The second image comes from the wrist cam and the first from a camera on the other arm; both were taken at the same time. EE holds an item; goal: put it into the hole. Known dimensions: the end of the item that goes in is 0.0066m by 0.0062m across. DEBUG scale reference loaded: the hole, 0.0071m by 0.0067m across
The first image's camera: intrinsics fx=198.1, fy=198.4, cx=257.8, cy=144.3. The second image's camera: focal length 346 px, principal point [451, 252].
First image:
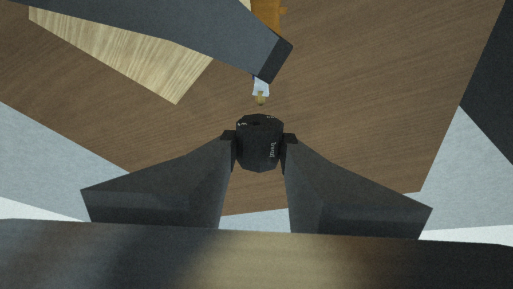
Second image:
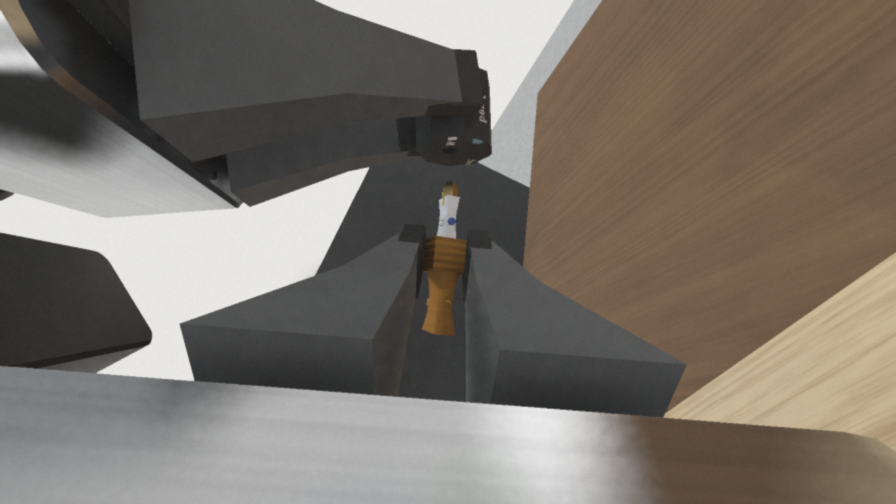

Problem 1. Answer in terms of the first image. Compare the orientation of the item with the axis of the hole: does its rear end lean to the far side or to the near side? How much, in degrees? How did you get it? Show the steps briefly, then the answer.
If it were straight, the item would be seen about 72° from end-on
It's seen about 65° from end-on
Its rear end leans 72 - 65 = 7° to the near side, so its tip points to the far side
Final answer: Near side, 7°

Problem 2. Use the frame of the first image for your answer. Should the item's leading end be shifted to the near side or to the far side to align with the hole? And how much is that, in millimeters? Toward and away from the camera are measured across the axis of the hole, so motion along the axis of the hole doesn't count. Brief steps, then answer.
The first image: tip at [260, 104], hole at [255, 123]
The second image: tip at [450, 183], hole at [449, 150]
Let g be the gap along the axis, d the offset away from the first image's camera, and s the offset to the right in the first image
s ≈ 2.5 mm
In the first image it looks 11.6 mm out along the axis: 0.92 g + 0.4 d = 11.6
In the second image it looks 0.1 mm across the axis (right is positive): 0.96 d - 0.28 s = 0.1
Solving: g = 12.2 mm, d = 0.8 mm
Final answer: Near side, 0.8 mm

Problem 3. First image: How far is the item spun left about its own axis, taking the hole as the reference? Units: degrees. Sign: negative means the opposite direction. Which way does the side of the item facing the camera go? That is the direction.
+11

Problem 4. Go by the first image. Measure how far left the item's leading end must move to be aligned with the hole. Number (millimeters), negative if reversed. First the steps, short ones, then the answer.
Tip at [260, 104], hole at [255, 123]
Gap along the axis ≈ 12.4 mm
Pushed straight in, it lands at [259, 123]
Its miss has a component of 3.8 px right
Scale that way ≈ 1.54 px/mm
Offset = 3.8 / 1.54 = 2.5 mm
Final answer: +2.5
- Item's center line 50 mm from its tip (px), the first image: [265, 5]
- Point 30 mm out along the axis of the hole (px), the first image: [257, 74]
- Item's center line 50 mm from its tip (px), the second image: [439, 307]
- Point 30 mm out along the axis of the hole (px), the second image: [451, 225]
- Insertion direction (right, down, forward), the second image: [-0.02, -1.00, 0.08]
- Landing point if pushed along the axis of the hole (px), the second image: [450, 153]

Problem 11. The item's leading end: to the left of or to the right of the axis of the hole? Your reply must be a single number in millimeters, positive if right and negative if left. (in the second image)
+0.1
